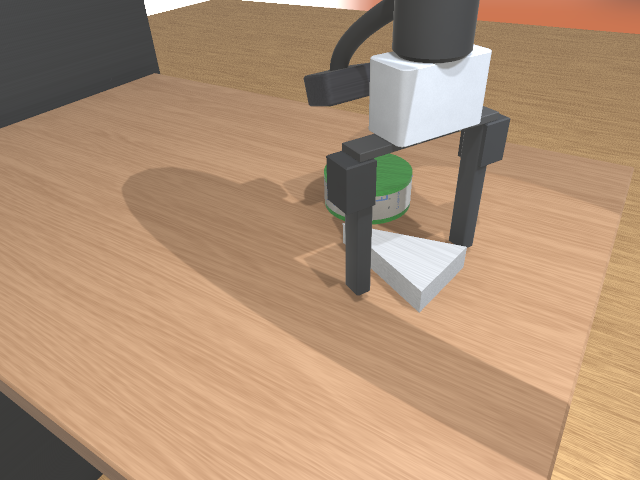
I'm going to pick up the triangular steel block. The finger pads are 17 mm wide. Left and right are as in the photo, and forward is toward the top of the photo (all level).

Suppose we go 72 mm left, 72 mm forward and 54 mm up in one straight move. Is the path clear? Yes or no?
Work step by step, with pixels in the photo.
Path of the gripper's tip: (411, 263) to (319, 165)
Height above the table: 9 mm to 62 mm
Nothing is in the way.
Answer: Yes
